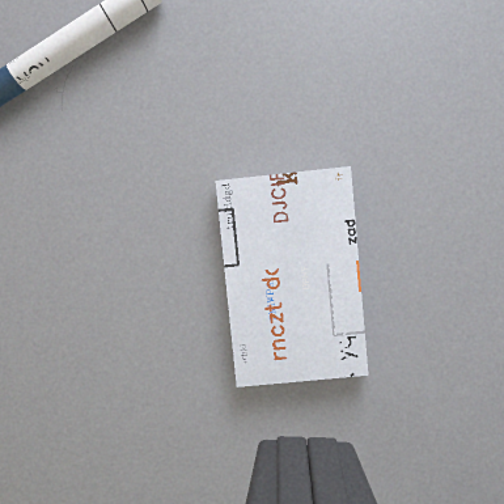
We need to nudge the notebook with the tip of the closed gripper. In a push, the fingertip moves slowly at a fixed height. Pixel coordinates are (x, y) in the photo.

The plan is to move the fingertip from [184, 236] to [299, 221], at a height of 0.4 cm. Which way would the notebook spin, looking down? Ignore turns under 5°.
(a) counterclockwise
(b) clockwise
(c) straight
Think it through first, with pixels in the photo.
In the photo, it goes mostly right.
The center of mass is at [292, 278].
The push's line passes above the center of mass.
Pushing right, above the center of mass, turns it clockwise.
Answer: b
